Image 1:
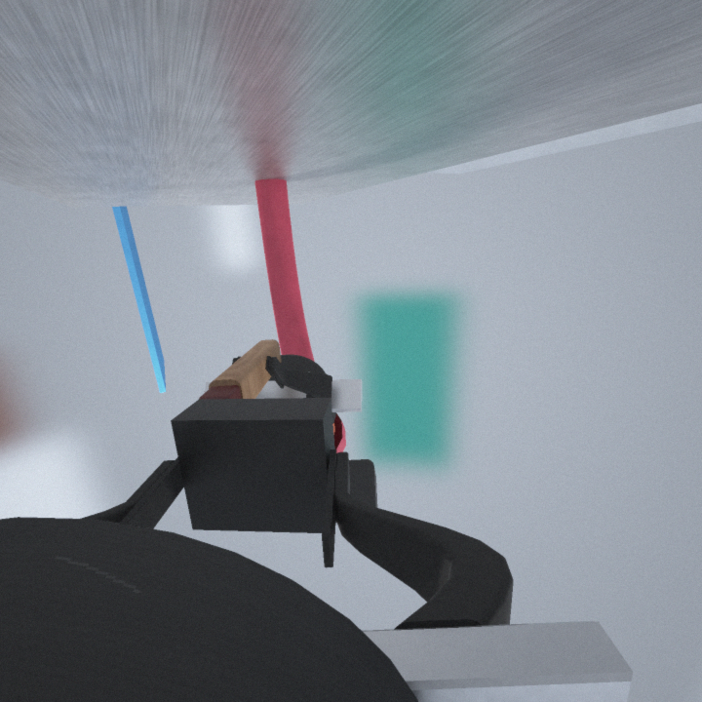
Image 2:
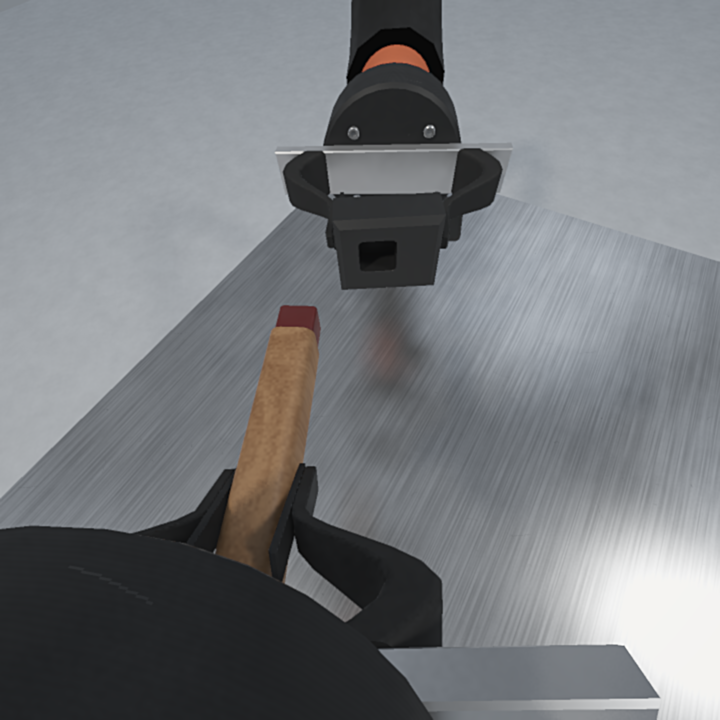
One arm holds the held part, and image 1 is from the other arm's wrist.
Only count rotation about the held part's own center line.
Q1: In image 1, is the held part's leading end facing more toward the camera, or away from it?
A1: toward
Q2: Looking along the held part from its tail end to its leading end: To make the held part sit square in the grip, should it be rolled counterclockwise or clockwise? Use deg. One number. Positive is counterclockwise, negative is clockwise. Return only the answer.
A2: 1
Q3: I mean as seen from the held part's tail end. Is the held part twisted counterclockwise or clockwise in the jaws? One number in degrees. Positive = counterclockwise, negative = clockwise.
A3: -1
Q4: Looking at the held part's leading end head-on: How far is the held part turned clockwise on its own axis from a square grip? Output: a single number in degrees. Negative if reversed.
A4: -1
